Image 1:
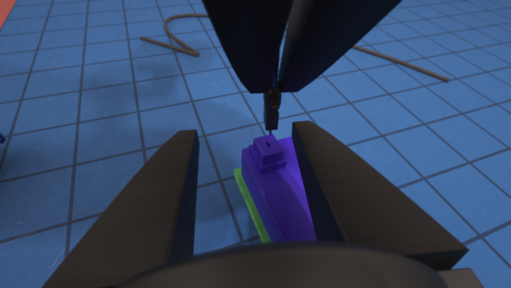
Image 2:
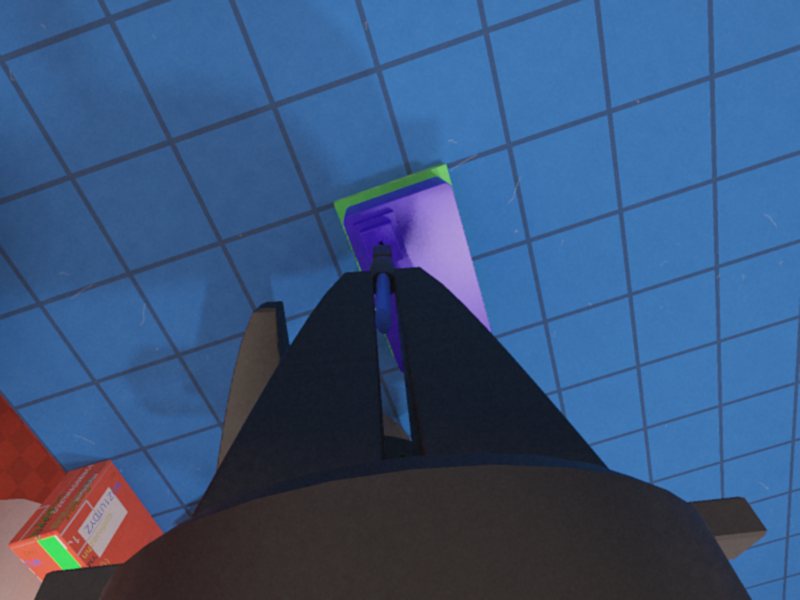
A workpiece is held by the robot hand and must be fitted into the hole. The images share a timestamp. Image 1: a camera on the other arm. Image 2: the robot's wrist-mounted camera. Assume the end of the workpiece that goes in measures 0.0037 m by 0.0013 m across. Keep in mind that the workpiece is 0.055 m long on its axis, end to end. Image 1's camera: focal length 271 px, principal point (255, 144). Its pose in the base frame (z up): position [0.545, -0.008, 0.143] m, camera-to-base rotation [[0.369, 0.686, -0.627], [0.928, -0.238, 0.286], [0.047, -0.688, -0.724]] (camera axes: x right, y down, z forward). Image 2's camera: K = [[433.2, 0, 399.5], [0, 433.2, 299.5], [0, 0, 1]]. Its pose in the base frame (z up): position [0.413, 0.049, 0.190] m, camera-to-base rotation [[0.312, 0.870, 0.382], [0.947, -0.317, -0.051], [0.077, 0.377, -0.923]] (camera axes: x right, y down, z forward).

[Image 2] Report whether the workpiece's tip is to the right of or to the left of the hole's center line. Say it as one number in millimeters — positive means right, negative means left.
0.1
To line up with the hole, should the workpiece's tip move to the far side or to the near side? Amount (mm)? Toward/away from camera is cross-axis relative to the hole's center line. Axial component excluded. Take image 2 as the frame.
0.1 mm to the far side
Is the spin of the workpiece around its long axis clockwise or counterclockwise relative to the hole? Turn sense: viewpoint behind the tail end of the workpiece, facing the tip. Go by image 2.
Clockwise
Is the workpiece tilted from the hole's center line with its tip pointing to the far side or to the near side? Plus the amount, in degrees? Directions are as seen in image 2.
0.3° to the near side
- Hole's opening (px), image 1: (268, 144)
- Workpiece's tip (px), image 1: (269, 132)
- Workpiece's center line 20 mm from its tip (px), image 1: (271, 102)
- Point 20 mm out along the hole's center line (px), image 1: (271, 116)
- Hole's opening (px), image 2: (382, 246)
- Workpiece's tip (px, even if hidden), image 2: (383, 253)
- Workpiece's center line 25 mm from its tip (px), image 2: (383, 277)
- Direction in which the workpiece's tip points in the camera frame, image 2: [-0.04, -0.39, 0.92]
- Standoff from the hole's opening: 8.7 mm
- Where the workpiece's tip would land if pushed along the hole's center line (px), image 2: (382, 246)
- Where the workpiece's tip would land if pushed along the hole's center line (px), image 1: (268, 144)
